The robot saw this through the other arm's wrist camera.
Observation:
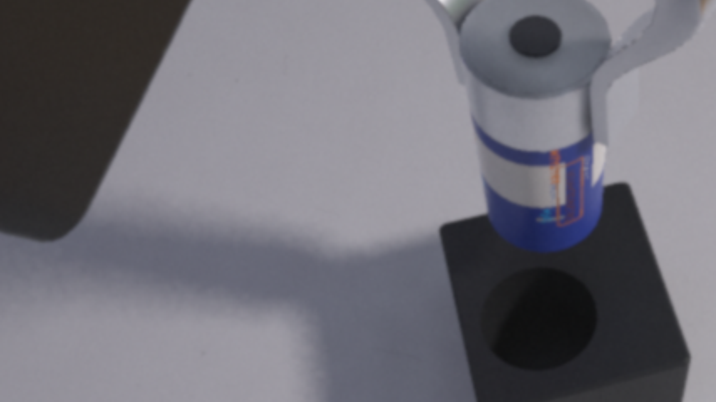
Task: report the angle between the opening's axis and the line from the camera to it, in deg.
29°
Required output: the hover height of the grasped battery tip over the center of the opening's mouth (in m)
0.0241 m
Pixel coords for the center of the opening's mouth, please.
(538, 317)
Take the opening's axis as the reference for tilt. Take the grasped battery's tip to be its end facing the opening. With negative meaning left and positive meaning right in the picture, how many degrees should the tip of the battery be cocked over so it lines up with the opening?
3°
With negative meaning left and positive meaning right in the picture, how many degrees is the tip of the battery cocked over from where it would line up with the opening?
-3°
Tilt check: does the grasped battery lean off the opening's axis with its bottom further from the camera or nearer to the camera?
Further
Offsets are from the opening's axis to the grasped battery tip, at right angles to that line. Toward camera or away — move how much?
23.4 mm toward the camera.
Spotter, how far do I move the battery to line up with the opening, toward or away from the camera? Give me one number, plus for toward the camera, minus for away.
+23.4 mm
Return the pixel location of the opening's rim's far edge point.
(530, 268)
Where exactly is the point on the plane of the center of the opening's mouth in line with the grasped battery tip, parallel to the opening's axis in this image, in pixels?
(551, 249)
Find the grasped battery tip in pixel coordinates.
(544, 203)
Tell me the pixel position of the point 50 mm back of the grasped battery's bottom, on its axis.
(537, 76)
